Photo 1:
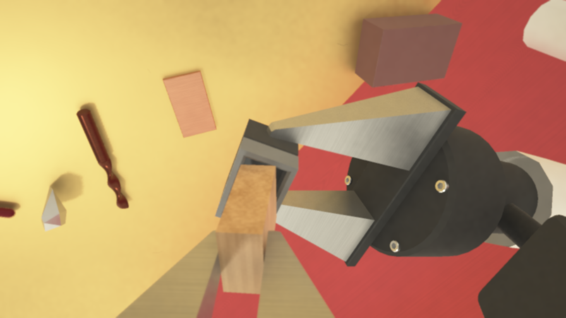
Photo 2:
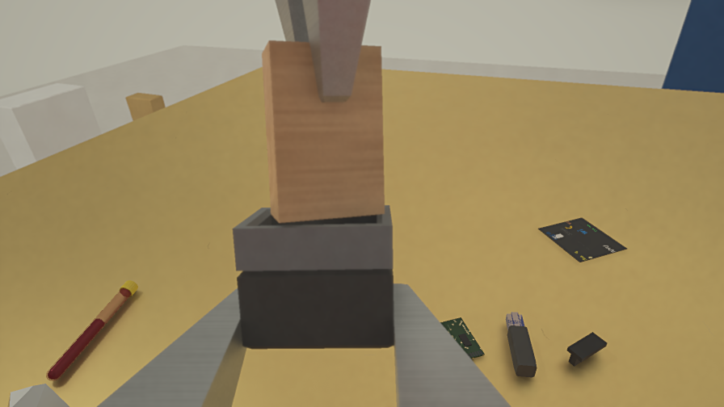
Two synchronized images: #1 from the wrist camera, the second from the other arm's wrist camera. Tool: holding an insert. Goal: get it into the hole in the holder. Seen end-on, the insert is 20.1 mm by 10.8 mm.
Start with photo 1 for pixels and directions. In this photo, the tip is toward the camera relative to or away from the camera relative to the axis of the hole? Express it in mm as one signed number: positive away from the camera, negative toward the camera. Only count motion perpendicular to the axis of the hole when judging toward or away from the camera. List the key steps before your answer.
Photo 1: tip at (259, 192), hole at (254, 193)
Photo 2: tip at (326, 213), hole at (319, 215)
Let g be the gap along the axis, d the offset away from photo 1's camera, and s the offset to the right in photo 1
s ≈ 1.4 mm
In photo 1 it looks -0.8 mm out along the axis: 0.6 g + 0.8 d - 0.01 s = -0.8
In photo 2 it looks 0.3 mm out along the axis: 0.98 g - 0.01 d - 0.21 s = 0.3
Solving: g = 0.6 mm, d = -1.4 mm
Answer: -1.4
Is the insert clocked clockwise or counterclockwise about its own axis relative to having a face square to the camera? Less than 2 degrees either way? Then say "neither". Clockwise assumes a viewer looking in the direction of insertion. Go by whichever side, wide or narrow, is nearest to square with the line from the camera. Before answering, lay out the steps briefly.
Across its tip, its midline runs from (242, 191) to (276, 192)
Square to the camera, that would run from (243, 188) to (275, 196)
So it's rolled about 14° counterclockwise
Answer: counterclockwise
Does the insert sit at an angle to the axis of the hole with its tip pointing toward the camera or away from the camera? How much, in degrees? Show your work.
Tip at (259, 192)
30 mm back along its center line: (242, 262)
If it were straight, that would be at (247, 264)
The difference has a component of 0.7 px toward the camera
At about 2.88 px/mm, that's 0.7 / 2.88 = 0.2 mm
Its back end leans asin(0.2 / 30) = 0° that way
Answer: 0 degrees
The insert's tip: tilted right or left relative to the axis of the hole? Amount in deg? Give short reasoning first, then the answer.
Tip at (259, 192)
30 mm back along its center line: (242, 262)
If it were straight, that would be at (247, 264)
The difference has a component of 5.8 px left
At about 4.11 px/mm, that's 5.8 / 4.11 = 1.4 mm
Its back end leans asin(1.4 / 30) = 3° that way, so its tip points right
Answer: right, 3 degrees
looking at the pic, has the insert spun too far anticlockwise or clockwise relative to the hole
anticlockwise
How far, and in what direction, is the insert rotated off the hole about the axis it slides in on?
22 degrees counterclockwise
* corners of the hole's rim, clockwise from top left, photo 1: (245, 158), (287, 173), (262, 224), (224, 212)
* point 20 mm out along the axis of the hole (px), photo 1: (246, 237)
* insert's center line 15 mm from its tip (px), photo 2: (323, 136)
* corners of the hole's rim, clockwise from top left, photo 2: (252, 224), (270, 209), (377, 207), (376, 222)
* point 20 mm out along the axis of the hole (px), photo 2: (314, 112)
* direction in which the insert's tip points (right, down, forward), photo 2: [0.03, 0.99, 0.14]
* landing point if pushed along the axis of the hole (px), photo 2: (326, 216)
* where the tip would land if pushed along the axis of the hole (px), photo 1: (259, 191)
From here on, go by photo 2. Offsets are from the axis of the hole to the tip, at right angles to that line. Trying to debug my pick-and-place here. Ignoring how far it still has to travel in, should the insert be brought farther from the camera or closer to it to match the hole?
Farther
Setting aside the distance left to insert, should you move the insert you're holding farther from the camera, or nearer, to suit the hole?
Farther
